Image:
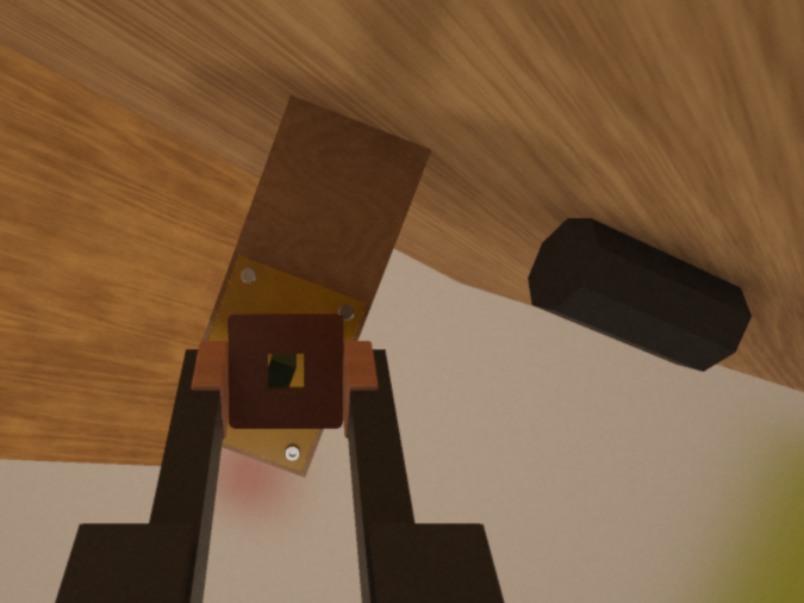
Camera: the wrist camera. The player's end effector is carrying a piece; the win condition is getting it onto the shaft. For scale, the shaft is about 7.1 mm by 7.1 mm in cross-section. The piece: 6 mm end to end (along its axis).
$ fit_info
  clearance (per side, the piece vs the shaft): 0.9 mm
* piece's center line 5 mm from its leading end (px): x=285, y=371
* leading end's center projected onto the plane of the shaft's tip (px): x=286, y=364
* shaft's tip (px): x=279, y=376
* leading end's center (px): x=286, y=369
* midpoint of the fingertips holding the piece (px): x=286, y=367

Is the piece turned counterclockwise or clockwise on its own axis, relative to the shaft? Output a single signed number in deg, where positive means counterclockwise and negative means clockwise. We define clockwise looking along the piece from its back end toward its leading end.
+21
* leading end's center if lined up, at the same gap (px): x=278, y=381

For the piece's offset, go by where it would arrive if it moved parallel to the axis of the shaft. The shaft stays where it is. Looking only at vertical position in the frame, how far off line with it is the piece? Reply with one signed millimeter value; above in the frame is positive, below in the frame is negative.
+3.2 mm

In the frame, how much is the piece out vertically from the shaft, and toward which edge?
3.2 mm, toward the top edge
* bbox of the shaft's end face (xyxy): [261, 359, 296, 393]
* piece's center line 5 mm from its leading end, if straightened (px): x=285, y=371

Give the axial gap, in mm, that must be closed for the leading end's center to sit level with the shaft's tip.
Unclear when looking along the axis: roughly 0 to 13 mm. A look from the side would settle it.

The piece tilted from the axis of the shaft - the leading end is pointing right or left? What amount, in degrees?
0°
